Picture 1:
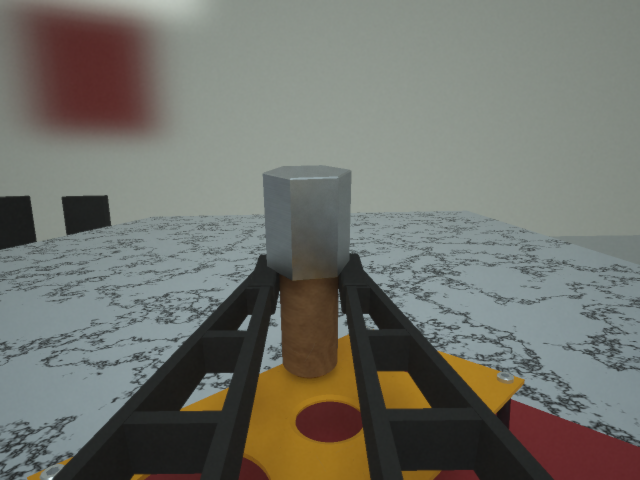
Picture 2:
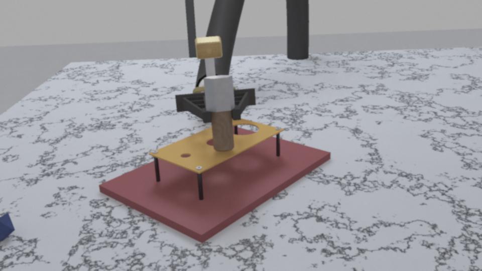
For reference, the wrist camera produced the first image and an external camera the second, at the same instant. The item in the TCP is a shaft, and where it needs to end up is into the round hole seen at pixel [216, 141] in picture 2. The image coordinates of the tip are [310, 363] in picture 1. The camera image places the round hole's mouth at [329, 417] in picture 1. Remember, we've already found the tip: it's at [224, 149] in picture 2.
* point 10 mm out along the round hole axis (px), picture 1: [328, 390]
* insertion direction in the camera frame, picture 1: [0.03, 0.99, 0.17]
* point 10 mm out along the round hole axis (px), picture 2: [215, 133]
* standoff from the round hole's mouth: 3 mm
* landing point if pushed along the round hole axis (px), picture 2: [224, 152]
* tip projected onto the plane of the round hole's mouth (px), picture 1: [310, 370]

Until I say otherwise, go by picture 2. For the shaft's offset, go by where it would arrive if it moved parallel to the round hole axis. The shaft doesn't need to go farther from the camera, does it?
Yes, it does.

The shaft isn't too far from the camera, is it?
No, it isn't.

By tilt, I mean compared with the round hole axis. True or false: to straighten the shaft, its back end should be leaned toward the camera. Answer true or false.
true

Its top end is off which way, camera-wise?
Away from the camera.

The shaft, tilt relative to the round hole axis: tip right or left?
right

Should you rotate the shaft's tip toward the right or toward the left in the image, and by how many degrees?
Toward the left, 2°
